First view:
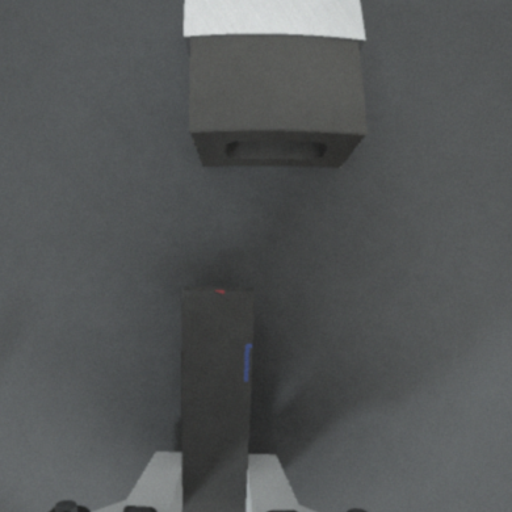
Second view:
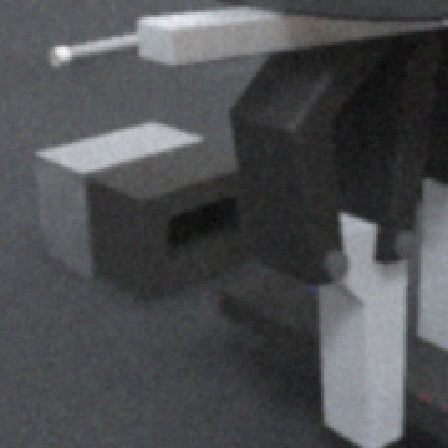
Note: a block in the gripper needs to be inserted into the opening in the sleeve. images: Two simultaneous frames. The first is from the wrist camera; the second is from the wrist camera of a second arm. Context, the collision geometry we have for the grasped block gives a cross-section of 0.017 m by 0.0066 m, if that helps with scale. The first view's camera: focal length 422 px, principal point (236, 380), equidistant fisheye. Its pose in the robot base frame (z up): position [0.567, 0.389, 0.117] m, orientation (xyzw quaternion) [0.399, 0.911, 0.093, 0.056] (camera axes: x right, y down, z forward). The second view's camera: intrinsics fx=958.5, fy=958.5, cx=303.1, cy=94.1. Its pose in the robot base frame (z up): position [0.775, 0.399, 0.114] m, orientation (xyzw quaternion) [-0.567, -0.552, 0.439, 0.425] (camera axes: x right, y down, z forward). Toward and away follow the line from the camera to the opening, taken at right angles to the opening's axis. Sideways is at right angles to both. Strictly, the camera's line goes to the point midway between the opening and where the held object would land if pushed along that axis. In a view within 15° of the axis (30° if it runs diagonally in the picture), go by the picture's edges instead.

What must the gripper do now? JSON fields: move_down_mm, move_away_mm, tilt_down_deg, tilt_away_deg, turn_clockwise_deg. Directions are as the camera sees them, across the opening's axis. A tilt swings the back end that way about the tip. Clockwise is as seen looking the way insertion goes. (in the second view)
{"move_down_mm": -9.3, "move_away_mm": 10.8, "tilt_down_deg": -1, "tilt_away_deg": 2, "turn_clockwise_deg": -3}
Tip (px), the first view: (218, 287)
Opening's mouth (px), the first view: (275, 150)
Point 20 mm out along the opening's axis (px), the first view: (277, 228)
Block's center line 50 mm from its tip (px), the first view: (214, 478)
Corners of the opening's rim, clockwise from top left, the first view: (223, 141), (330, 142), (320, 160), (226, 159)
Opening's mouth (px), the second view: (204, 229)
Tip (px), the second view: (247, 290)
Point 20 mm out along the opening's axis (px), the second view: (253, 250)
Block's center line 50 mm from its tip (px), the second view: (405, 372)
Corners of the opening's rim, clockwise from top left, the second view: (165, 218), (238, 193), (240, 240), (169, 268)
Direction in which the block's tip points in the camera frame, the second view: [-0.66, -0.17, 0.73]
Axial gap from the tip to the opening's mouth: 34.1 mm
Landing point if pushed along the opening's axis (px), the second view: (161, 249)
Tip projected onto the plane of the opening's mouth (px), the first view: (217, 152)
